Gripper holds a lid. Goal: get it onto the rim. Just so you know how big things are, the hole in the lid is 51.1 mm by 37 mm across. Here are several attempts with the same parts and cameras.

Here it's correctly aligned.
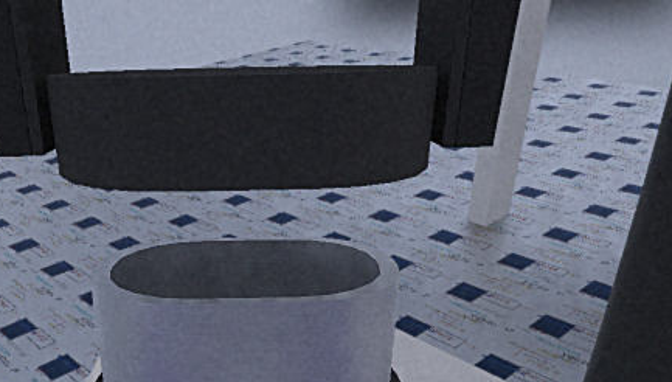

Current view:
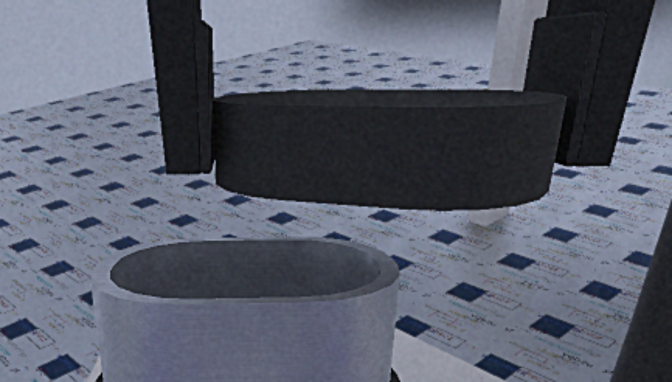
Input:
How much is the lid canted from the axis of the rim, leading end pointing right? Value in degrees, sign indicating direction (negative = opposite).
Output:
0
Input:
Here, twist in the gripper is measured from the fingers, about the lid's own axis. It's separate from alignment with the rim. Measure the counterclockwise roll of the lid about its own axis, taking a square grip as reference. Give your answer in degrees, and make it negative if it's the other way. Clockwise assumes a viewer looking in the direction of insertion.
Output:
-25
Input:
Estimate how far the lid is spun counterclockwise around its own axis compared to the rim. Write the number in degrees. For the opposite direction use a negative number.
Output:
-25
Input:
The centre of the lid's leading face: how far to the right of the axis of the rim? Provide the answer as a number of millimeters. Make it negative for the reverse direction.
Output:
21.1
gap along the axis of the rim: 11.4 mm

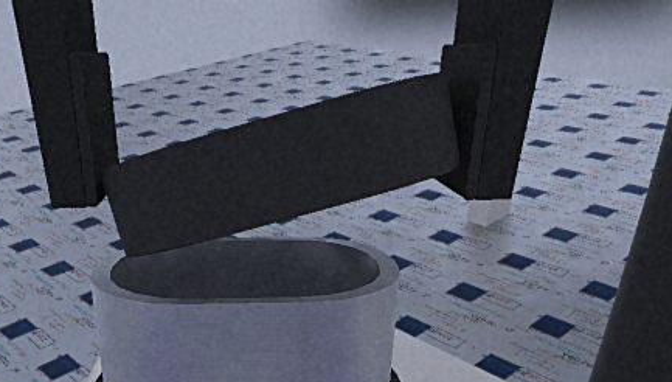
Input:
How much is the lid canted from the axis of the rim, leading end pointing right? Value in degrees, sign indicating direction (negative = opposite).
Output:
14
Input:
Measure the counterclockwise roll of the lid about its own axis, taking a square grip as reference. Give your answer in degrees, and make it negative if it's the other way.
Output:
-1
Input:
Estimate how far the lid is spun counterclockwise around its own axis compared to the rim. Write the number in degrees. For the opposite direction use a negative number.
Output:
0
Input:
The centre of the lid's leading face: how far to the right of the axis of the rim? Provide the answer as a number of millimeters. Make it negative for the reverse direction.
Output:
7.0
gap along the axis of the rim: 7.9 mm

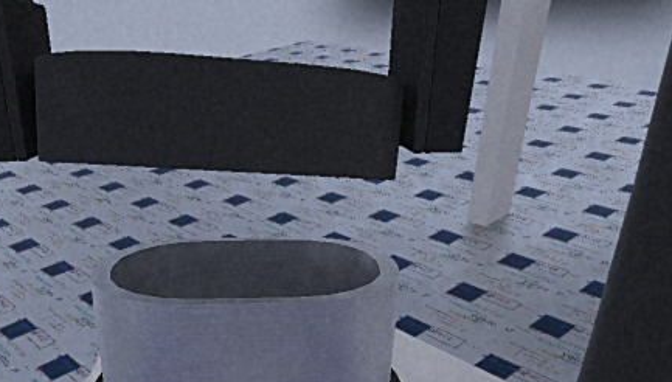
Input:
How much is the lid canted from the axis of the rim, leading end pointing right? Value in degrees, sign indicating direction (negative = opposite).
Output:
-4
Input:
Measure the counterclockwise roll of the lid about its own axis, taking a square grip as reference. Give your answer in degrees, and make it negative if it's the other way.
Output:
9
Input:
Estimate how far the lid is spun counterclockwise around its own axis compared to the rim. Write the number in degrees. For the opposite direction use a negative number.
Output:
9
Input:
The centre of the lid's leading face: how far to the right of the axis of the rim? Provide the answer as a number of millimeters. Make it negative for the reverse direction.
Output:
-3.8
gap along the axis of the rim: 14.7 mm

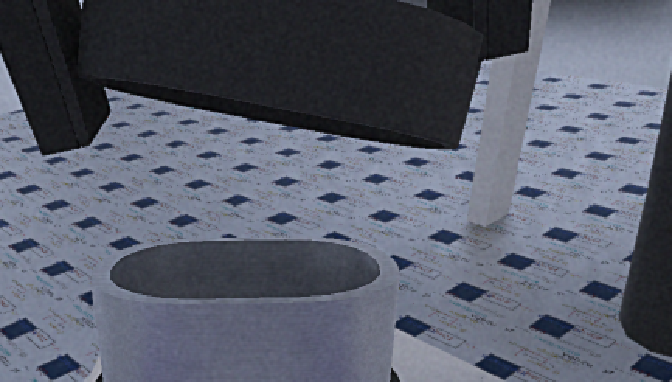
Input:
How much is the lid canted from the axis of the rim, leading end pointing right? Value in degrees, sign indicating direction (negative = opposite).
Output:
-11
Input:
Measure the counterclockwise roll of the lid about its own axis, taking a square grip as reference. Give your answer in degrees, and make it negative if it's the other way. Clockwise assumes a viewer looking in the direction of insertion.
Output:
3
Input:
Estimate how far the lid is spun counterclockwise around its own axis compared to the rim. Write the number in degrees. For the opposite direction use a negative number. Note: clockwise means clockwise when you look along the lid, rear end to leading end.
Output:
1
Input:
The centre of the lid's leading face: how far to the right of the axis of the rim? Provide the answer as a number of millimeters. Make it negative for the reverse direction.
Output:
3.8
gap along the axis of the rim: 23.0 mm

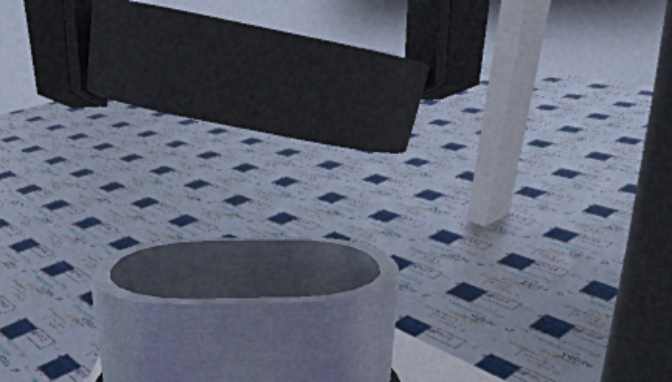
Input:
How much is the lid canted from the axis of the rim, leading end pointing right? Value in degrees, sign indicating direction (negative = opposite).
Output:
-11
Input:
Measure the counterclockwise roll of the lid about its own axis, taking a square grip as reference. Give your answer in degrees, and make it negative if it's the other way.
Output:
0
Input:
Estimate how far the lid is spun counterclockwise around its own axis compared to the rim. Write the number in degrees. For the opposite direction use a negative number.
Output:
0
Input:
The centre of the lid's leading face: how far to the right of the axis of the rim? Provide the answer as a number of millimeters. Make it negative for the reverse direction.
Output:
1.0
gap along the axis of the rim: 21.2 mm

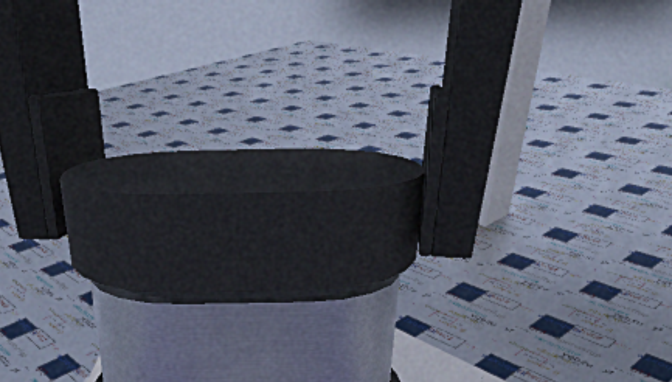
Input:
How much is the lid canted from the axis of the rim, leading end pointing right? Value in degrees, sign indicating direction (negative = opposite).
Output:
0
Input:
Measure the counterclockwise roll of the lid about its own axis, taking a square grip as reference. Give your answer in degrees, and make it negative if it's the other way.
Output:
13
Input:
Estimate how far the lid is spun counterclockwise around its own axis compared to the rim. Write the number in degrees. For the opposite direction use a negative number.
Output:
0
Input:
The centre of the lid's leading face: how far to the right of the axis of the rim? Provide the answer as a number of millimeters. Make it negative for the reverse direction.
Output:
-0.2
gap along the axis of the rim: 2.3 mm

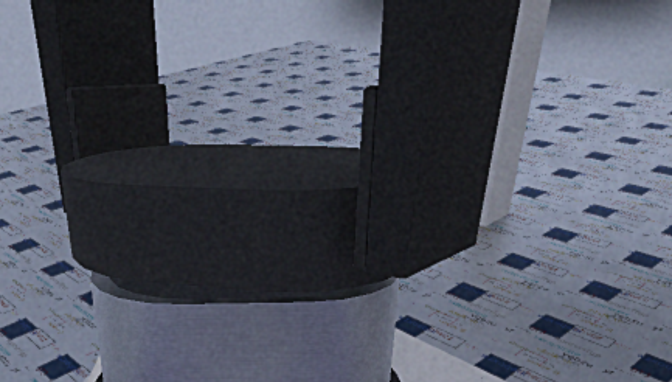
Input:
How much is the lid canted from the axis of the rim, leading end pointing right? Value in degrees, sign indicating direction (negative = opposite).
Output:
0
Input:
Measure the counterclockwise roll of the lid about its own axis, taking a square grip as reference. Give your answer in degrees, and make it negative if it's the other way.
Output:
24
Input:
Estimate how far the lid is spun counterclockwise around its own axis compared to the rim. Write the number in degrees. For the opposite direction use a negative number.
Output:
-17
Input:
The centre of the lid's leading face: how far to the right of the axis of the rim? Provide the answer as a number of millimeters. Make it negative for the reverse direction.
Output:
-0.4
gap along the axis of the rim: 3.0 mm
